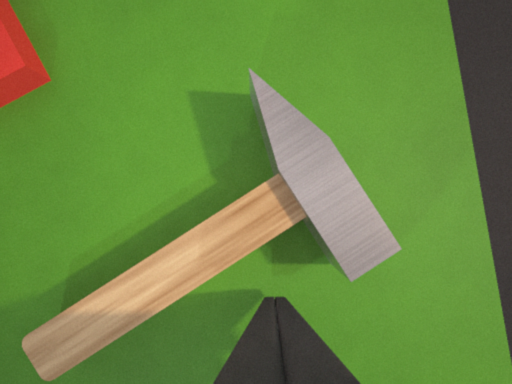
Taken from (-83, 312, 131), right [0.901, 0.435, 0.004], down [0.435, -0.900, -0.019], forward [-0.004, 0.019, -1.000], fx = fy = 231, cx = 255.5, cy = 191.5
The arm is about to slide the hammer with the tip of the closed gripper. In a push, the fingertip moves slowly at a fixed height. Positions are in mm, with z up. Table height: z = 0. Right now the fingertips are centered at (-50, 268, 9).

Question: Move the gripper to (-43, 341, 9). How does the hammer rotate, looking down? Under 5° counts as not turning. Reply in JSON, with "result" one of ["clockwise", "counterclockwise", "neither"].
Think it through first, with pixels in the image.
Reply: The push goes from (274, 299) to (345, 180).
In the image, it goes mostly up.
The center of mass is at (304, 193).
The push's line passes right of the center of mass.
Pushing up, right of the center of mass, turns it counterclockwise.
Answer: {"result": "counterclockwise"}
